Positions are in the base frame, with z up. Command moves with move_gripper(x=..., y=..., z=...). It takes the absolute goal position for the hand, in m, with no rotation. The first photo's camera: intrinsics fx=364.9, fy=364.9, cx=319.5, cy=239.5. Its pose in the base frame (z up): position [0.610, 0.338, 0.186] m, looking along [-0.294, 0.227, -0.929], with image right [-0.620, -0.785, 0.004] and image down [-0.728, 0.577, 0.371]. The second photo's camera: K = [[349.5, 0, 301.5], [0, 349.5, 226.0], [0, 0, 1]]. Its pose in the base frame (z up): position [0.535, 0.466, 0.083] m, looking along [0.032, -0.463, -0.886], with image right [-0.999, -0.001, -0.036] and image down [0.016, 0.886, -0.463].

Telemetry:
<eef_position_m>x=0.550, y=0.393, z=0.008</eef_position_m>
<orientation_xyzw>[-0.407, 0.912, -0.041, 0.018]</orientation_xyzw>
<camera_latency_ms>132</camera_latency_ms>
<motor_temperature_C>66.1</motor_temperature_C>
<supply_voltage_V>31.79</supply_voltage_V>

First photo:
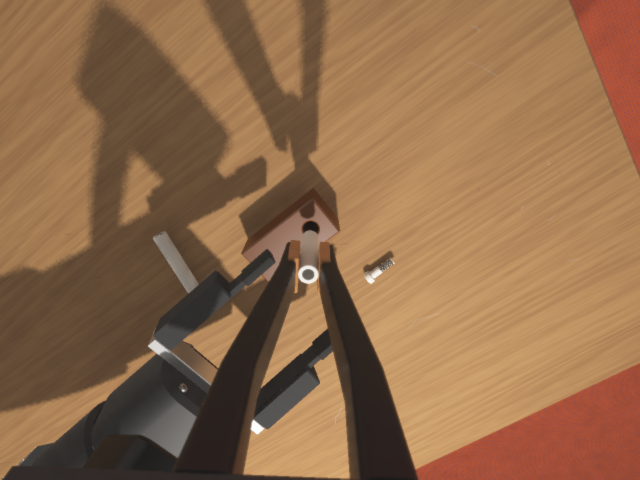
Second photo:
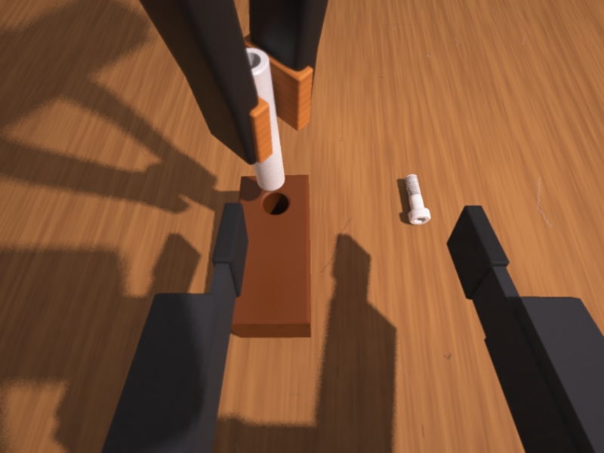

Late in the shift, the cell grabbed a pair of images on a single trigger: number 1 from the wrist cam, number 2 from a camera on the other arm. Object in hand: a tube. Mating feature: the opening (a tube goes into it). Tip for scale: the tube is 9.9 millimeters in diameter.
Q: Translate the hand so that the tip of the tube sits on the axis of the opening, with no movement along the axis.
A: move_gripper(x=0.550, y=0.393, z=0.008)
